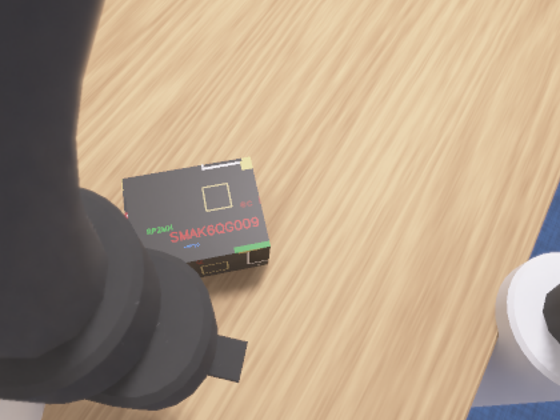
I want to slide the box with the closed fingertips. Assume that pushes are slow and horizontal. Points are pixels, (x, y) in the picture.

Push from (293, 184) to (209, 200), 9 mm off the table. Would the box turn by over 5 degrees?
Yes
